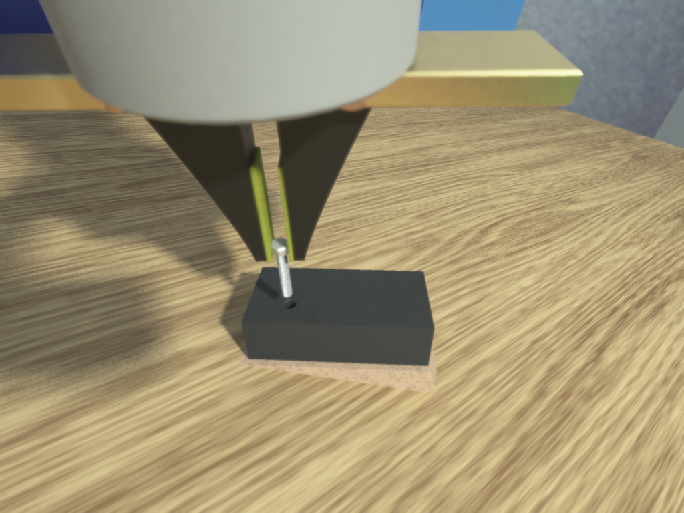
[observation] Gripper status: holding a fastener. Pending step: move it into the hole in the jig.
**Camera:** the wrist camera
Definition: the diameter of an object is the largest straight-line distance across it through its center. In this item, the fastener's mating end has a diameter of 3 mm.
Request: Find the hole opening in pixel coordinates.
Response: [289, 303]
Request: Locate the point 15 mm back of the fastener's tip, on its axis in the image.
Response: [281, 257]
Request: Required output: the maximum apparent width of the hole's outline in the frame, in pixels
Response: 12
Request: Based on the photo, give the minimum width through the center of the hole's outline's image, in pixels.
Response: 7
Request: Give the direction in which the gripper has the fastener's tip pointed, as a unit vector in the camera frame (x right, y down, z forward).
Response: [0.00, 0.71, 0.71]
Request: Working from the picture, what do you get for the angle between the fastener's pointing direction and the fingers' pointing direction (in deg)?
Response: 0
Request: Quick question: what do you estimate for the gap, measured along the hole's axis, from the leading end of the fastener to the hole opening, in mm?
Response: 6
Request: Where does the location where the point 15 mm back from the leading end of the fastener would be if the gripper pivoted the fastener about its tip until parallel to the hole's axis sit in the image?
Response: [282, 250]
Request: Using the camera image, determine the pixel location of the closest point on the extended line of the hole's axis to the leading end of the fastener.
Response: [287, 289]
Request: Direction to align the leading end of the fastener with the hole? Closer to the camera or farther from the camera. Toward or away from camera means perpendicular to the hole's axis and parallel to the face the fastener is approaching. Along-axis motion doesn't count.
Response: farther
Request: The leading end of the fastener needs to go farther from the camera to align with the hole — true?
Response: yes
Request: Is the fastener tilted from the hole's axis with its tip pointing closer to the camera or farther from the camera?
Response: farther
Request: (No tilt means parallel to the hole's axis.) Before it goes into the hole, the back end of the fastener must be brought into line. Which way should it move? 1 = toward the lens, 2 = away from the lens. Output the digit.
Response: 2
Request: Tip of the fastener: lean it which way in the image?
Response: Left
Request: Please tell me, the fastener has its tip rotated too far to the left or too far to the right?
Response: Too far to the right.
